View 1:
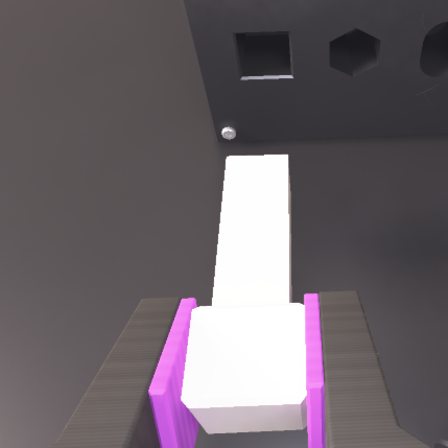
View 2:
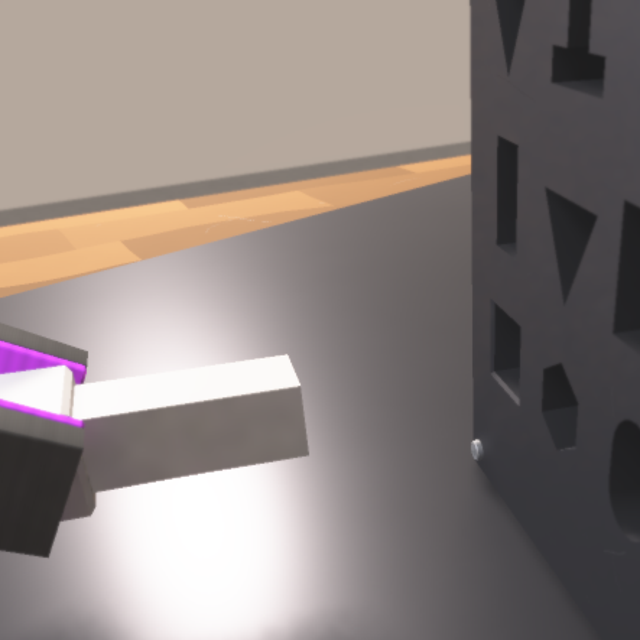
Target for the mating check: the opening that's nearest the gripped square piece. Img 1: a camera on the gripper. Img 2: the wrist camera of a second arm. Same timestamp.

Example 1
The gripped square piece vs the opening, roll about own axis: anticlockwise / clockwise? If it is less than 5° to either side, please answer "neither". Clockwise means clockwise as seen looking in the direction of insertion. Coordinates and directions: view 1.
neither
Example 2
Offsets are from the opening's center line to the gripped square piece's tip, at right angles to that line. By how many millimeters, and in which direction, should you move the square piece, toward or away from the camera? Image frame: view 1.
4.2 mm toward the camera
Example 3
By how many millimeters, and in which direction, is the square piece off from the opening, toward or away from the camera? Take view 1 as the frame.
4.2 mm away from the camera
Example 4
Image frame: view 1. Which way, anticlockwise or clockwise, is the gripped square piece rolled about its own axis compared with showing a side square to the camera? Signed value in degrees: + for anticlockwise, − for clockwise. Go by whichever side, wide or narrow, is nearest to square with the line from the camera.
7
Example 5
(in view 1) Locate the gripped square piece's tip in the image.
(260, 175)
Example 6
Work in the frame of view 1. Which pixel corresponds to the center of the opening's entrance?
(264, 56)
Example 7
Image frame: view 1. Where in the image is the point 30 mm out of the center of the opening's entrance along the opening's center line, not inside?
(261, 135)
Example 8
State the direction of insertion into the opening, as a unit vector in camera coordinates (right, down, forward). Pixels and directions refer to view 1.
[-0.04, -0.79, 0.61]
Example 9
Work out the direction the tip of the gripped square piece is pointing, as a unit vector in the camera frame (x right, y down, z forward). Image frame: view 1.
[-0.04, -0.79, 0.61]
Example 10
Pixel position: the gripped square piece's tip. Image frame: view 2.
(298, 404)
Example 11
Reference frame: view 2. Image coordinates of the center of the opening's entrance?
(504, 351)
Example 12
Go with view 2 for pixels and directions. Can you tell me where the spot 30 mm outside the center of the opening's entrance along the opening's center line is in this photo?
(343, 376)
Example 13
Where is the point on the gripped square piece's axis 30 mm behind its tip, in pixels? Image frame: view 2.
(120, 432)
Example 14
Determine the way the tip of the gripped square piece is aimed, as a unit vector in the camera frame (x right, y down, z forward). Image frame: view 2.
[0.95, -0.19, 0.24]
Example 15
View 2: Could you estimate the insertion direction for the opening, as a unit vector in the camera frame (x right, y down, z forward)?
[0.95, -0.19, 0.24]
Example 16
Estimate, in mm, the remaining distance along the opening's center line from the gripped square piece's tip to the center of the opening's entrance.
38.5 mm
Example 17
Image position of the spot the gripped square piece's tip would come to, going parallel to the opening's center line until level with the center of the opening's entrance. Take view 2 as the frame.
(503, 371)
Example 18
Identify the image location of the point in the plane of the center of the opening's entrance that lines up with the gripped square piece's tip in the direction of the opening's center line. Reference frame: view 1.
(264, 69)
